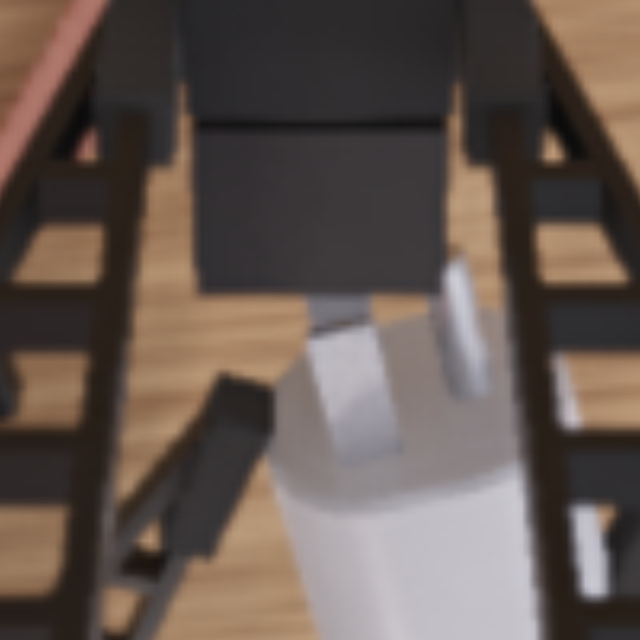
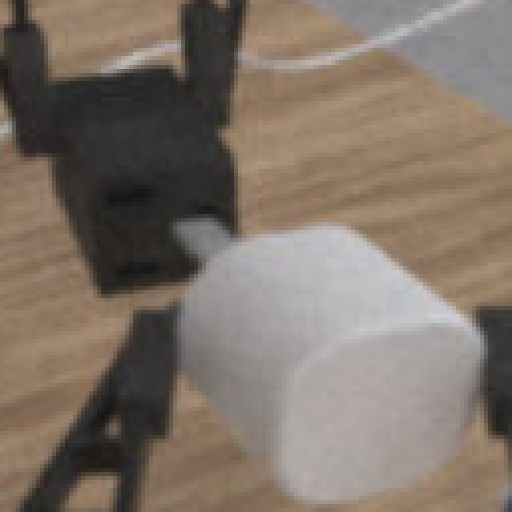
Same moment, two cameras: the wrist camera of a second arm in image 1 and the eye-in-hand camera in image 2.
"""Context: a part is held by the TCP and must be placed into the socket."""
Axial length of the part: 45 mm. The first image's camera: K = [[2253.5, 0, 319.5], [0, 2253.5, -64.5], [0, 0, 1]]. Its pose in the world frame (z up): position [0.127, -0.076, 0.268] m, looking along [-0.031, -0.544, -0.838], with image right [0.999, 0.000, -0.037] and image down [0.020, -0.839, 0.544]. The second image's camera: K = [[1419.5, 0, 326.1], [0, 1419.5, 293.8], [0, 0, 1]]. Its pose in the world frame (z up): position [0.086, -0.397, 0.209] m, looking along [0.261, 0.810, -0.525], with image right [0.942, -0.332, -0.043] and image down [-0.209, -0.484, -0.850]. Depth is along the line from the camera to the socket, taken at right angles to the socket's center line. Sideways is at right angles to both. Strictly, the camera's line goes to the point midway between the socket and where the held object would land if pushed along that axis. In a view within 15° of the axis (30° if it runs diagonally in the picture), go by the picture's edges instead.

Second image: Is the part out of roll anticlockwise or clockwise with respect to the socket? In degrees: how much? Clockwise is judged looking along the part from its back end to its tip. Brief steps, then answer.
Across its tip, its midline runs from (168, 266) to (267, 250)
Matched to the socket, that would run from (168, 272) to (267, 244)
So it's rolled about 7° clockwise
Answer: 7 degrees clockwise
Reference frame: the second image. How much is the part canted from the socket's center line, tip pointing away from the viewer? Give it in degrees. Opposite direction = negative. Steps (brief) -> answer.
Tip at (219, 258)
30 mm back along its center line: (322, 354)
If it were straight, that would be at (281, 365)
The difference has a component of 13.8 px away from the viewer
At about 6.04 px/mm, that's 13.8 / 6.04 = 2.3 mm
Its back end leans asin(2.3 / 30) = 4° that way, so its tip points toward the viewer
Answer: -4
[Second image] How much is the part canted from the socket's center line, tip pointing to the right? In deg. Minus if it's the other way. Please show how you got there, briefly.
Tip at (219, 258)
30 mm back along its center line: (322, 354)
If it were straight, that would be at (281, 365)
The difference has a component of 41.3 px to the right
At about 7.63 px/mm, that's 41.3 / 7.63 = 5.4 mm
Its back end leans asin(5.4 / 30) = 10° that way, so its tip points to the left
Answer: -10
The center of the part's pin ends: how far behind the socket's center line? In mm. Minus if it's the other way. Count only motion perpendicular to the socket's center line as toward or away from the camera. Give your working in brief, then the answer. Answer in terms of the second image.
The second image: tip at (219, 258), socket at (167, 228)
The first image: tip at (381, 268), socket at (319, 224)
Let g be the gap along the axis, d the offset away from the second image's camera, and s the offset to the right in the second image
s ≈ 4.6 mm
In the second image it looks 7.4 mm out along the axis: 0.51 g + 0.86 d - 0.02 s = 7.4
In the first image it looks 4.2 mm out along the axis: 0.76 g - 0.6 d + 0.24 s = 4.2
Solving: g = 7.5 mm, d = 4.3 mm
Answer: 4.3
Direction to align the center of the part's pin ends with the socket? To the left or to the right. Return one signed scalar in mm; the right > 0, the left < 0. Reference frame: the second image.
-4.6
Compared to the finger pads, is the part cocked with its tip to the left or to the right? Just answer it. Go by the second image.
left
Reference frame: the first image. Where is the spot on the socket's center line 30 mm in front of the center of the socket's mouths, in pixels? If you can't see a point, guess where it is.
(319, 454)
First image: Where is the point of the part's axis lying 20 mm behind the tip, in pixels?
(417, 416)
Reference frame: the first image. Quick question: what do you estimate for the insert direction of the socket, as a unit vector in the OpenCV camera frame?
[0.00, -0.84, -0.55]
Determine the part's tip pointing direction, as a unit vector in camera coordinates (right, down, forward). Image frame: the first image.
[-0.20, -0.82, -0.54]
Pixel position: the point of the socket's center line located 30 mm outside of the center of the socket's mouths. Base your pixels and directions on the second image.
(221, 329)
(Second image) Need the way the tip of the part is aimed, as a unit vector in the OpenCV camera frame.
[-0.51, -0.44, 0.74]
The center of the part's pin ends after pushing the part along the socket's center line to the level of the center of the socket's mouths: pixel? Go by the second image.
(205, 235)
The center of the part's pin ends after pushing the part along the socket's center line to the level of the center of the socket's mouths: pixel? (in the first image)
(382, 208)
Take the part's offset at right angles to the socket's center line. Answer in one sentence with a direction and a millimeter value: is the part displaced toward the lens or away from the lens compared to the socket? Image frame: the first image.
It is displaced 2.4 mm away from the lens.
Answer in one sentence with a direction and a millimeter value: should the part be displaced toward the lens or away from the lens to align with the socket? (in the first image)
It should be displaced 2.4 mm toward the lens.
